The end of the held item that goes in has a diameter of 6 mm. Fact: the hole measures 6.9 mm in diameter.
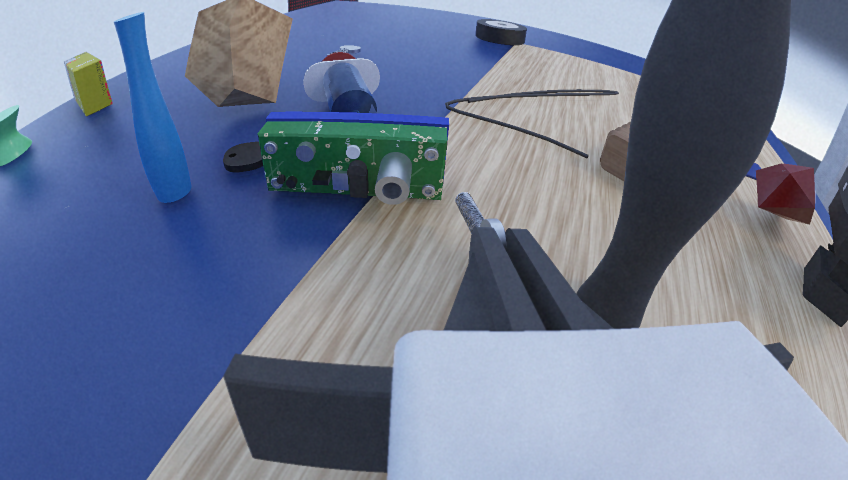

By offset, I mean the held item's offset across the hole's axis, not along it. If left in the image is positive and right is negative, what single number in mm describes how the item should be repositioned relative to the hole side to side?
+24.9 mm
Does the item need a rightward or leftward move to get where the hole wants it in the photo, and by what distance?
Leftward, 24.9 mm
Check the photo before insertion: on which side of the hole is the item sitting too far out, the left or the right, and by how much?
The right, 24.9 mm
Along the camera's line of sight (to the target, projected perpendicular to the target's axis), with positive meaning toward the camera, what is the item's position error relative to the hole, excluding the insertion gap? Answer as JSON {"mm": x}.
{"mm": -1.6}
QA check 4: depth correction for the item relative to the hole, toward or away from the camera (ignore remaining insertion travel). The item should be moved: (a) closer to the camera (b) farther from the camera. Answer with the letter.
a
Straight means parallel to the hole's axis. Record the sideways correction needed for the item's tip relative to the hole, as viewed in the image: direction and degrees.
Right, 13°
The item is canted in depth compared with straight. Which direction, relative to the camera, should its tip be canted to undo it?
Toward the camera
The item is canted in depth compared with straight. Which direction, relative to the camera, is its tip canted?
Away from the camera
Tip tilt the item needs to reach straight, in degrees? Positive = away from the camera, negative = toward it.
-5°
